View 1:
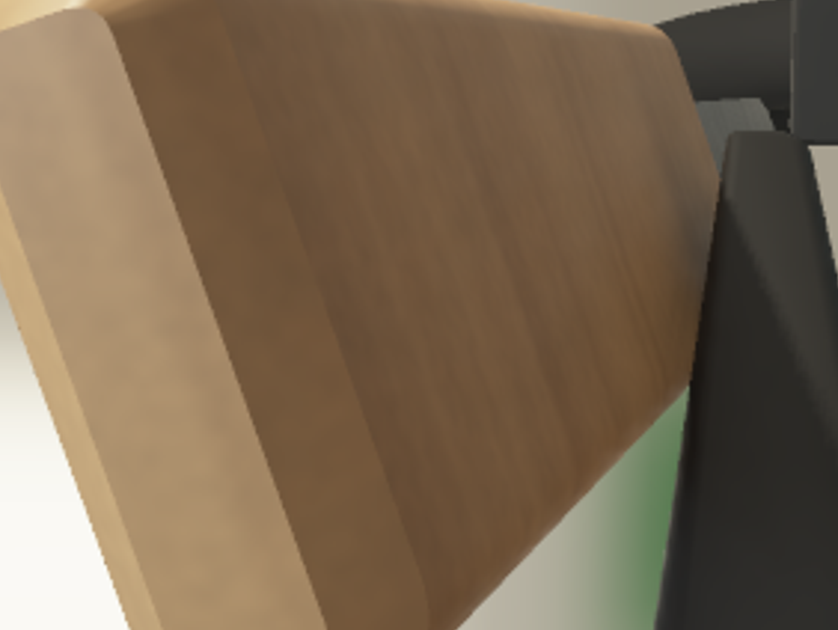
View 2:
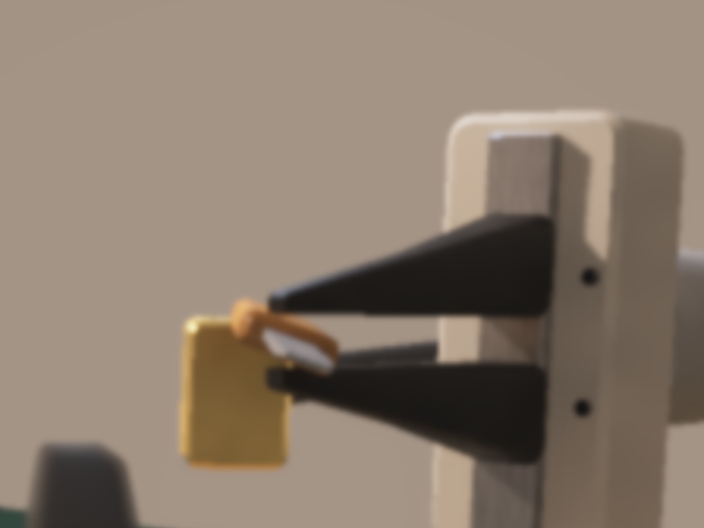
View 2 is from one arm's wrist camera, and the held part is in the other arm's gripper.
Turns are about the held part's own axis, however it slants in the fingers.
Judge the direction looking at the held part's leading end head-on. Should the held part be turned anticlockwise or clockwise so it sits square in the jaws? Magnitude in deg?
Anticlockwise, 18°

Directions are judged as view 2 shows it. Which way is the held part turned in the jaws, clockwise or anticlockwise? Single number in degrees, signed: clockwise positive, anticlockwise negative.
+18

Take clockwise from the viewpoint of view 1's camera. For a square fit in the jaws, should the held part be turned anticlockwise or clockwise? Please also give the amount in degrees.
Clockwise, 18°

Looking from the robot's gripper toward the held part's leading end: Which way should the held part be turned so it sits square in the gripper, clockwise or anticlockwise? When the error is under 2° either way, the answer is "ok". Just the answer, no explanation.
Clockwise
